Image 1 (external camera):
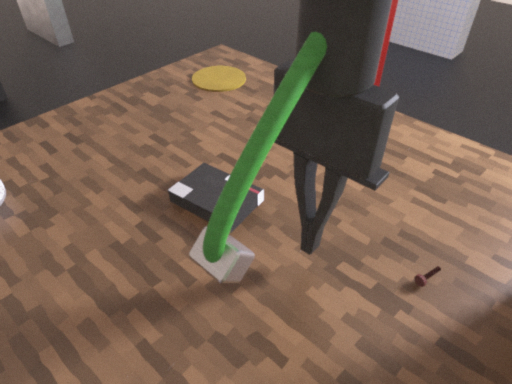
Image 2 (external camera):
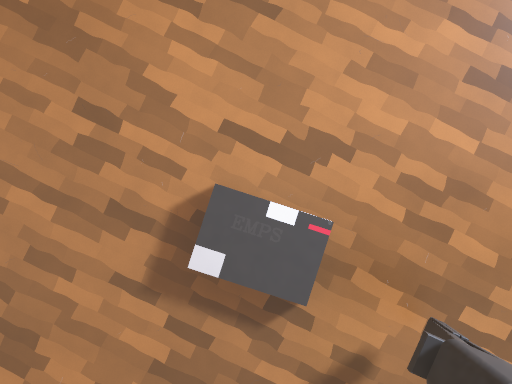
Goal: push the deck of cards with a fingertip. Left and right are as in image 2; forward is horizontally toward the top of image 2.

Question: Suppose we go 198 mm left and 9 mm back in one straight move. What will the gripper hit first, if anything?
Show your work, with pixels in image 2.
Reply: Path of the gripper's tip: (432, 331) to (149, 343)
Height above the table: 25 mm to 25 mm
Nothing is in the way.
Answer: Nothing
